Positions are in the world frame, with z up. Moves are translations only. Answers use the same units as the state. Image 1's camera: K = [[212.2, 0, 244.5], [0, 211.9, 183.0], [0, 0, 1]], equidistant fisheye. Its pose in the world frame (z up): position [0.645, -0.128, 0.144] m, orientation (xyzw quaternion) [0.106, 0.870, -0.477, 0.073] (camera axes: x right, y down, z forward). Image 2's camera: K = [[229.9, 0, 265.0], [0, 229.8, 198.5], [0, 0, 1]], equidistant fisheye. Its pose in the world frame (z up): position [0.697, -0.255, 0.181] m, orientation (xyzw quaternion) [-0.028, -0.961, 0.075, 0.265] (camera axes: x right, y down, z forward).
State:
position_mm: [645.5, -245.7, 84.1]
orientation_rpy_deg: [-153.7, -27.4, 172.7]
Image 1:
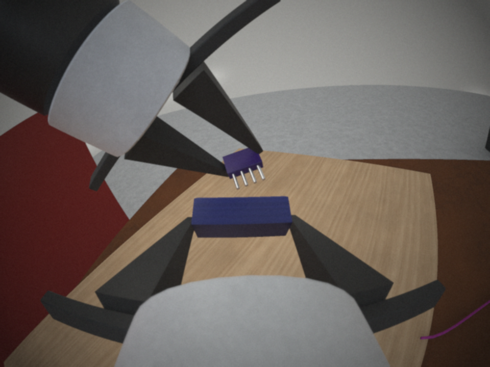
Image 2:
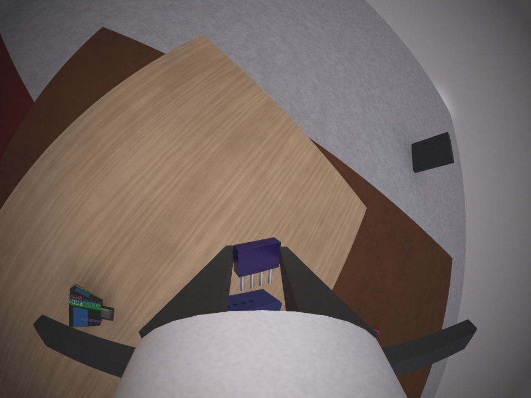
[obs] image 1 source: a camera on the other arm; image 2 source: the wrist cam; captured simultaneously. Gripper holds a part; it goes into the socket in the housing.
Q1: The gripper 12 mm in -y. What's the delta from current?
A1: [0.0, -12.0, 0.0]
